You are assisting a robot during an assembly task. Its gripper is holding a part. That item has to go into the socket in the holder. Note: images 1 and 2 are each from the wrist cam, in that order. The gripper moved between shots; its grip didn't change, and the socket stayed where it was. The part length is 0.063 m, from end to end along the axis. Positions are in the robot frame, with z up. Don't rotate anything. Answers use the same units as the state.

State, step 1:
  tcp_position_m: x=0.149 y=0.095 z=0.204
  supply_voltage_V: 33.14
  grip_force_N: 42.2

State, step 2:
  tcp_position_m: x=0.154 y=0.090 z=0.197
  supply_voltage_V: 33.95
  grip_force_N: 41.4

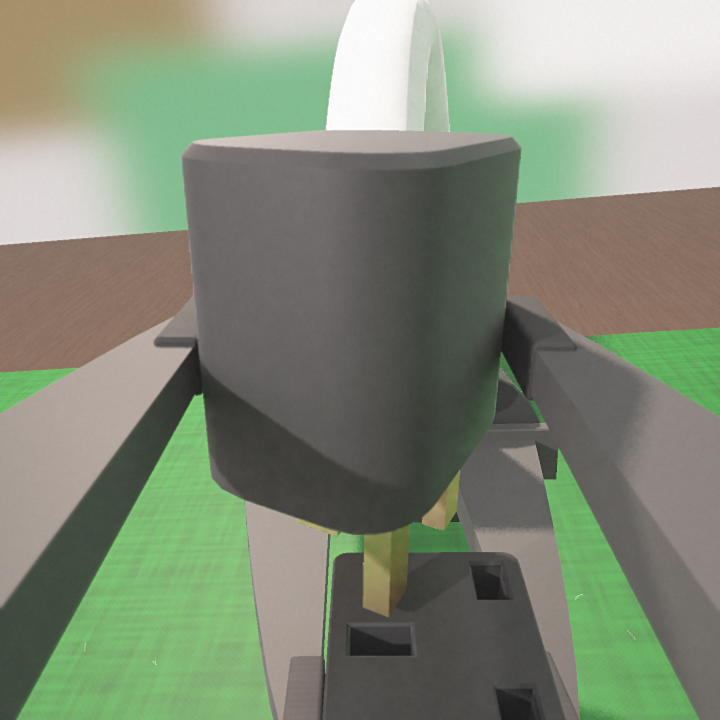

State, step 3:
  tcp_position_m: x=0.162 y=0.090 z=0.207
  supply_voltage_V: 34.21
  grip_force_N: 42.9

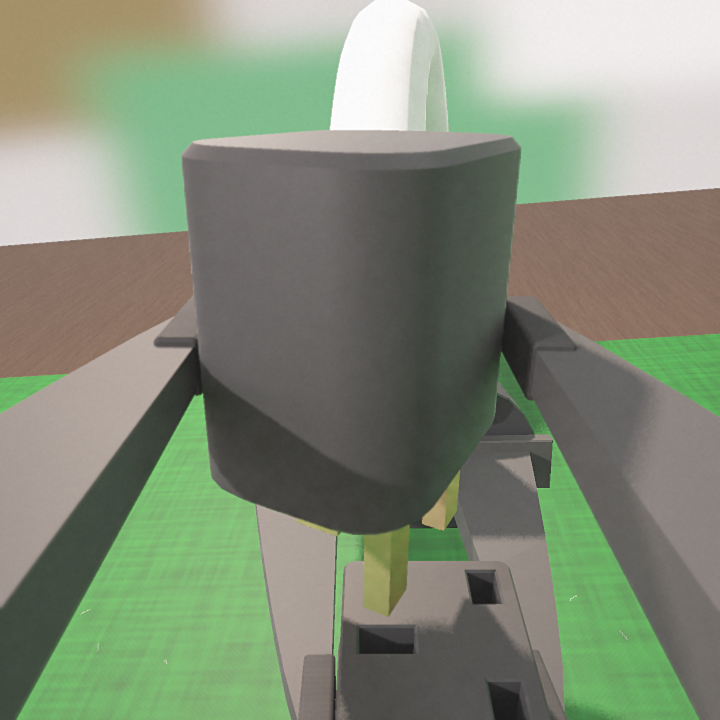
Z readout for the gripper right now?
0.207

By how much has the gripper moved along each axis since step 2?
x=0.008 y=0.000 z=0.010
